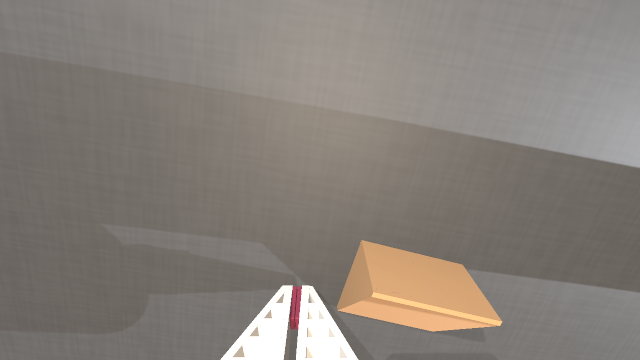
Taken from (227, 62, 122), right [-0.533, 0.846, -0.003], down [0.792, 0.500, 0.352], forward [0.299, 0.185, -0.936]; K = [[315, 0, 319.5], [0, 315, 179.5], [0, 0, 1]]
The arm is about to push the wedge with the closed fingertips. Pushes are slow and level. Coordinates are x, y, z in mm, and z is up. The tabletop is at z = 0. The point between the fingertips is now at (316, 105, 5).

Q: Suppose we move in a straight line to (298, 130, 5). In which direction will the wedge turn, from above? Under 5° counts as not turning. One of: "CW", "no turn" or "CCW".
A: no turn

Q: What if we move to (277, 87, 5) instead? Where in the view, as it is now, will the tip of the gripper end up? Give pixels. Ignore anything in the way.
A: (308, 207)

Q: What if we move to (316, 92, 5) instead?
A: (271, 278)

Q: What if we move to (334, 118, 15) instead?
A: (299, 344)

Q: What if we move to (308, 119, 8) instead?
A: (332, 296)
